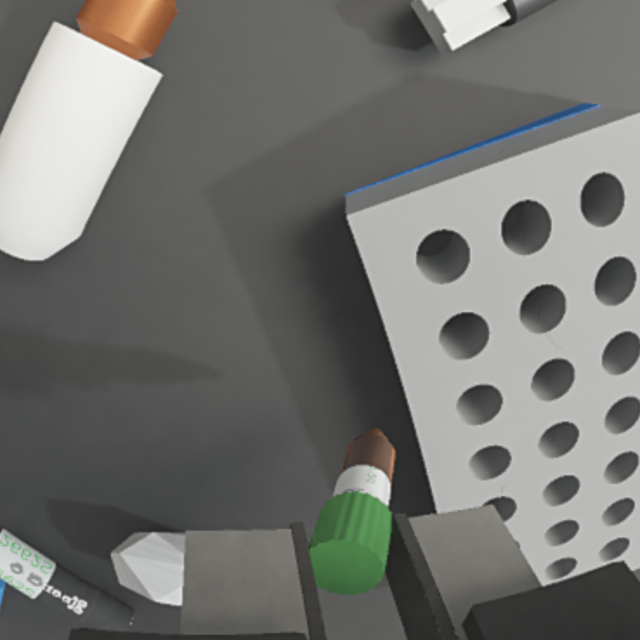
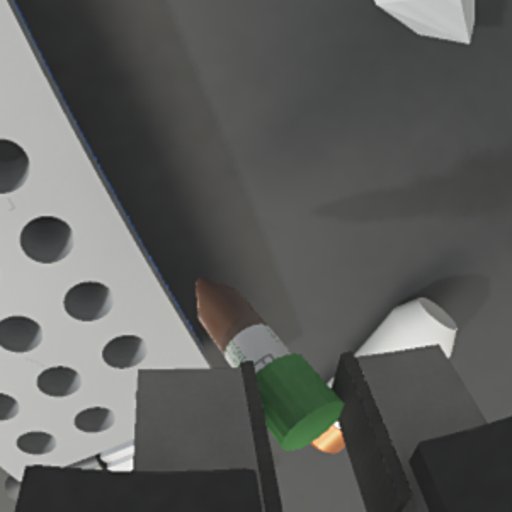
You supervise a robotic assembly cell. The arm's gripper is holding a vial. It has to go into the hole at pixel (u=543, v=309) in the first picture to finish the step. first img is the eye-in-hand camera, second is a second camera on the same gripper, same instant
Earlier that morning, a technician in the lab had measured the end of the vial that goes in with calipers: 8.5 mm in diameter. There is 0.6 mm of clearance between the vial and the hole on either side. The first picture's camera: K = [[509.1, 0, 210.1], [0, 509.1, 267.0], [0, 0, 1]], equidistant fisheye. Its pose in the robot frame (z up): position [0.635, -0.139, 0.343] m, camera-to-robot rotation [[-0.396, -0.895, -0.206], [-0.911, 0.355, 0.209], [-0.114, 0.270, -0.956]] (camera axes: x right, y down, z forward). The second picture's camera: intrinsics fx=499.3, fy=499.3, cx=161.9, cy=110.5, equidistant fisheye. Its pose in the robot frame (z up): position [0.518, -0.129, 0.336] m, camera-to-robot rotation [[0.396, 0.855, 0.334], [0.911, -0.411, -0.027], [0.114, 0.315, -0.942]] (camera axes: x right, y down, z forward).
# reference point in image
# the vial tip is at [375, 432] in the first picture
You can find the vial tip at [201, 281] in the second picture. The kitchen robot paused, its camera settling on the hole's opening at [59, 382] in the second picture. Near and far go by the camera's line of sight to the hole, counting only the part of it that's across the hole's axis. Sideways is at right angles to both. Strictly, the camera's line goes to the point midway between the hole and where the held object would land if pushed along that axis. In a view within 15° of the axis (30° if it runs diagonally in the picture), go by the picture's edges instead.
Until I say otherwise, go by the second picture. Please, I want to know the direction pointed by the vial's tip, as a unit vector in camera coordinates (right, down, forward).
[-0.38, -0.33, 0.86]
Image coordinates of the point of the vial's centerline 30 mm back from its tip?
[290, 397]
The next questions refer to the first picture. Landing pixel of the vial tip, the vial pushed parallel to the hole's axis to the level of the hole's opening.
[374, 418]
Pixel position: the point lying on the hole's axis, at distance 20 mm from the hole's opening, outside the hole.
[585, 363]
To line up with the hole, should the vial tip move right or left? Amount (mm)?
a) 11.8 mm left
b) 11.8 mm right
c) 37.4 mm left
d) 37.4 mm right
d
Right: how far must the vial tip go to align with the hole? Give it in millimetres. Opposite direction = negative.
37.4
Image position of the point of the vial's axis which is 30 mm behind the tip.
[351, 538]
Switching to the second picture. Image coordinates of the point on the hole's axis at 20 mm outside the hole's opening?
[69, 455]
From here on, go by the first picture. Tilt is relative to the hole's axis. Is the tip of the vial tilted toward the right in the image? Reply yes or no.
yes
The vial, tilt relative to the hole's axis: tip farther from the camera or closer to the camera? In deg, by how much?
farther, 9 degrees
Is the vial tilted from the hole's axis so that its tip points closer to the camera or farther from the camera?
farther
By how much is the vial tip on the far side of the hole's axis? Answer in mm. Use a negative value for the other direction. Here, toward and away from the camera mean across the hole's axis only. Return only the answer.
8.4
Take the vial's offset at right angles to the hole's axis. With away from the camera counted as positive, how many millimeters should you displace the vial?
-8.4 mm
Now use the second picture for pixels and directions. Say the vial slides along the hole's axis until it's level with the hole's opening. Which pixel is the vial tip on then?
[193, 267]
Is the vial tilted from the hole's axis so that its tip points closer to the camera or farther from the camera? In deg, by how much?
closer, 7 degrees
